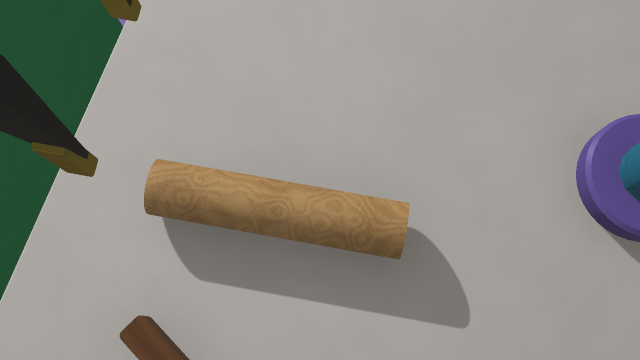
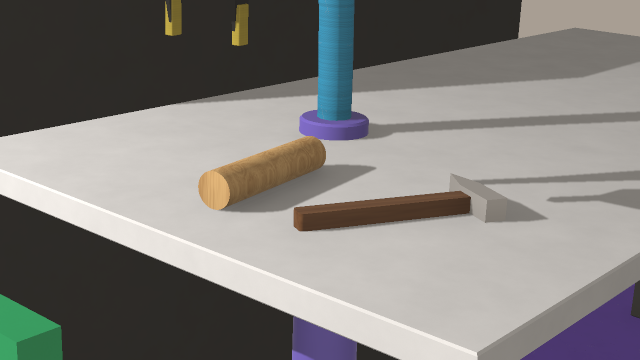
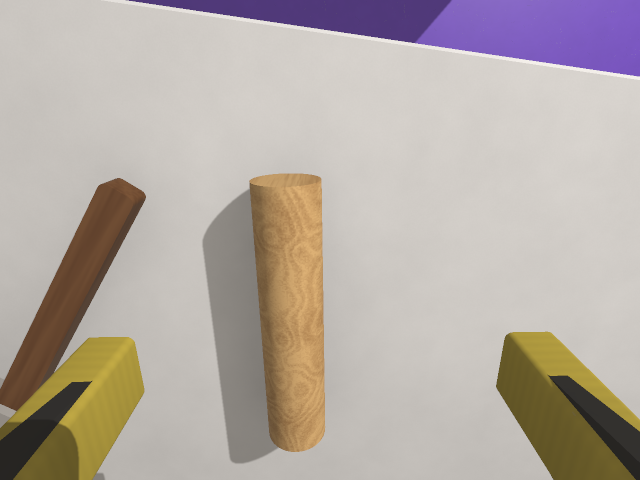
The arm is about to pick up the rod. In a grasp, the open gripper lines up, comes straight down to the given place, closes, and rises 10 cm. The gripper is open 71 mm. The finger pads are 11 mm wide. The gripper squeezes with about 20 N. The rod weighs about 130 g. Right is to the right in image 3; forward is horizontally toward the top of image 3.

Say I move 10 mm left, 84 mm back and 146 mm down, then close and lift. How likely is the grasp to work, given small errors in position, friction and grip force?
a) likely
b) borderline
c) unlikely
a
